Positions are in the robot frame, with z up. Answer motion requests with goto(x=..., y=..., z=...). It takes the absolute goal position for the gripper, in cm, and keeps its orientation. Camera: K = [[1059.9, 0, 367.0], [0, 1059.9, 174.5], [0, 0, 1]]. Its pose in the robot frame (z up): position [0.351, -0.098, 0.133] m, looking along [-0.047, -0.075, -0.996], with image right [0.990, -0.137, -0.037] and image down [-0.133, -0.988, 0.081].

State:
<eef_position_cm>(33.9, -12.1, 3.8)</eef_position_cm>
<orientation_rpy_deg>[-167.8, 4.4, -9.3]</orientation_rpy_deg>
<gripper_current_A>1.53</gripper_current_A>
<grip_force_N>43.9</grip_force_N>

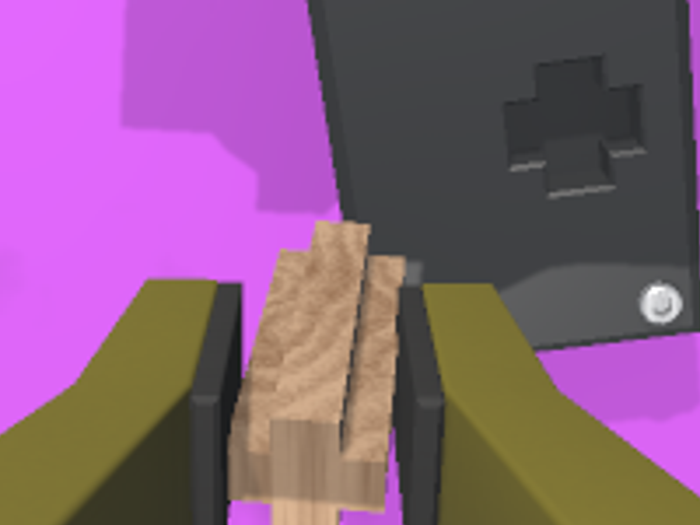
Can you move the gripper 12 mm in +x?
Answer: goto(x=35.1, y=-12.1, z=3.8)
